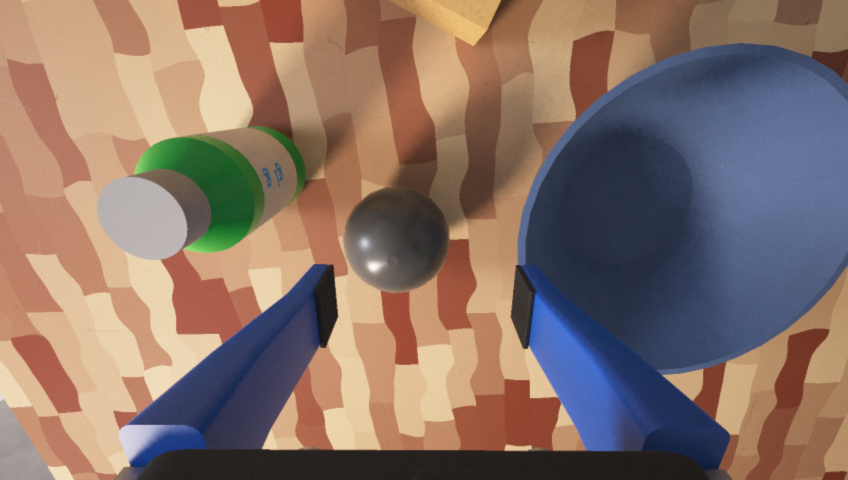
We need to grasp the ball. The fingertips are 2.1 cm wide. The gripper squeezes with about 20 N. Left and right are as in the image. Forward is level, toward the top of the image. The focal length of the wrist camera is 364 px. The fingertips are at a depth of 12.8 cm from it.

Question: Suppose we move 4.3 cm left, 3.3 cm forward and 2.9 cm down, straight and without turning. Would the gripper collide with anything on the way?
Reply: Yes

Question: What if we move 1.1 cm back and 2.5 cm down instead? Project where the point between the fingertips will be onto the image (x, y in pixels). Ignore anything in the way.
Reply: (424, 285)

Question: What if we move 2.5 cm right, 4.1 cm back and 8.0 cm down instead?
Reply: (465, 287)

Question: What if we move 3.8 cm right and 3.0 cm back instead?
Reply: (523, 362)

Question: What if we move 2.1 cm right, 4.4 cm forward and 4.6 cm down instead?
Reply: (473, 148)

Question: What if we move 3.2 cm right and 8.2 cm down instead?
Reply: (481, 220)

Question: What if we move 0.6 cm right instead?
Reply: (441, 291)
